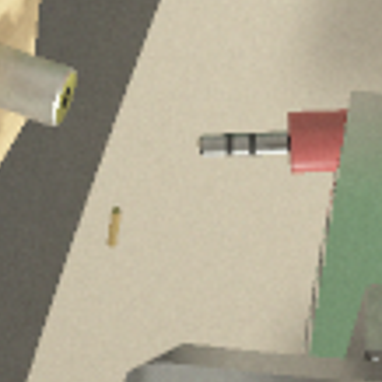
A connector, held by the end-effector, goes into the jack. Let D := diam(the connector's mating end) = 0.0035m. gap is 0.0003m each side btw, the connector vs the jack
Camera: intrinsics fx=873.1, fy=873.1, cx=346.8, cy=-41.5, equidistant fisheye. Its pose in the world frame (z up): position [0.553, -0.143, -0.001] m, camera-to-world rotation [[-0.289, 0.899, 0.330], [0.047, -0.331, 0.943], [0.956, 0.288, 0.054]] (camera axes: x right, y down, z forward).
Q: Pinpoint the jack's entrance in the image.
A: (65,98)
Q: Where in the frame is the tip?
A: (199,146)
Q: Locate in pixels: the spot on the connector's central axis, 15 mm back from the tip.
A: (296,142)
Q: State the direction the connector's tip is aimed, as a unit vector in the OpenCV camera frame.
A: [-0.99, 0.03, -0.13]
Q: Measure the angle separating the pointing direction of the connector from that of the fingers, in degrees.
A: 98
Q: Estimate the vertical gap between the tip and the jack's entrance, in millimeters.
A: 22.4
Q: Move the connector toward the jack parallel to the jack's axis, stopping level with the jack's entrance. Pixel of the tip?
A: (62,102)
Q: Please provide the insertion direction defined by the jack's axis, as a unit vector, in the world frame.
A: [0.00, 0.00, -1.00]
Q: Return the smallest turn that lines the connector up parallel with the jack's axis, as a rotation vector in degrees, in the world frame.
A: [10, 16, 0]
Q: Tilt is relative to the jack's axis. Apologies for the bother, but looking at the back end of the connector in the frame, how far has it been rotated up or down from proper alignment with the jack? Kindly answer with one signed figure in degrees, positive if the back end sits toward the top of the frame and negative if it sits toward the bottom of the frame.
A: +19°
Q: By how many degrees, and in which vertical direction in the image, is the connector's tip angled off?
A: 19° down
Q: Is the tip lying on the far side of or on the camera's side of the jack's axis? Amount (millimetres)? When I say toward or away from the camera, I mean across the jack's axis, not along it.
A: Can't tell exactly from this view: somewhere between 4.0 mm to the camera's side and 8.0 mm to the far side. A closer look or another angle would help.
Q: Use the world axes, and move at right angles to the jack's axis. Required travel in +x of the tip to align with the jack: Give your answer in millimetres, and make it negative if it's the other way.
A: -0.1
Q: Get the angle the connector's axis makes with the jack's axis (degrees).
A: 19
